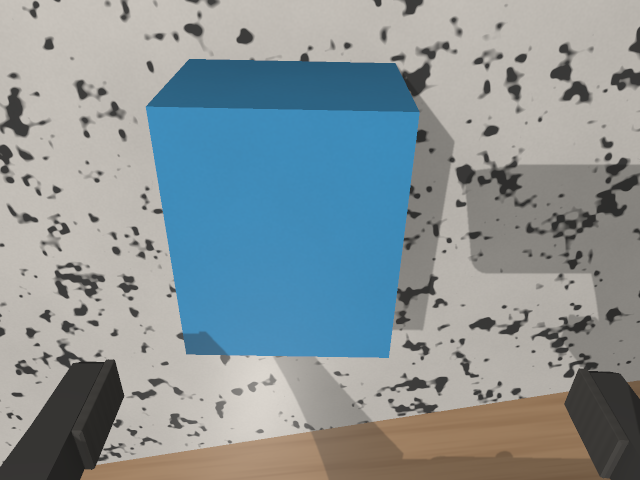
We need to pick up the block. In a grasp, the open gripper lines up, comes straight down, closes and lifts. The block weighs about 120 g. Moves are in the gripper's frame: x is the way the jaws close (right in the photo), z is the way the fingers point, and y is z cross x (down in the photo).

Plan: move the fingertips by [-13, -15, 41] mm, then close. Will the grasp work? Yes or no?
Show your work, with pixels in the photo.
Open fingertips: [111, 208] and [467, 215]
Their height above the table: 23 mm
Way in: clear.
The fingers overlap it by 15 mm from their tips.
Width at the pads: 51 mm
Once gripped, the pads press on it head-on.
Weight: about 120 g
Center of mass: [290, 210], 2 mm horizontally from the middle of where it's gripped
The pads can hold that.
Answer: Yes
